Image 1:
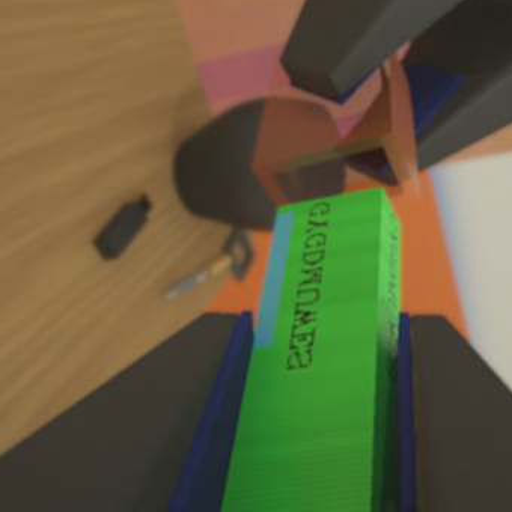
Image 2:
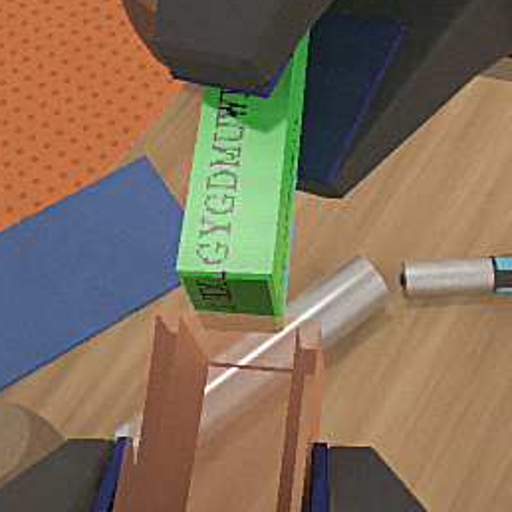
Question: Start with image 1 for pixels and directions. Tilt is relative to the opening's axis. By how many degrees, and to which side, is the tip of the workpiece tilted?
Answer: 3° to the right
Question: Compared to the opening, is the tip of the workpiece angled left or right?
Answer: Right.
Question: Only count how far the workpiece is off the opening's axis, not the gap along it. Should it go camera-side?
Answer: Yes.
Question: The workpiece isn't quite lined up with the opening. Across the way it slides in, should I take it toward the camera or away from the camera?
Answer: toward
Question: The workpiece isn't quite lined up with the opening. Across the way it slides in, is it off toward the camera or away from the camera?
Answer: away
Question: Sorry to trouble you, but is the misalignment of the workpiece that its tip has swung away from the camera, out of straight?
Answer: No
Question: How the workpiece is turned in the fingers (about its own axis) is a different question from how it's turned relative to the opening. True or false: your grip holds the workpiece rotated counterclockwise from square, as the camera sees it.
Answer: True
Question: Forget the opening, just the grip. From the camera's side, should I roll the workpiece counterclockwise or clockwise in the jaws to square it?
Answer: clockwise
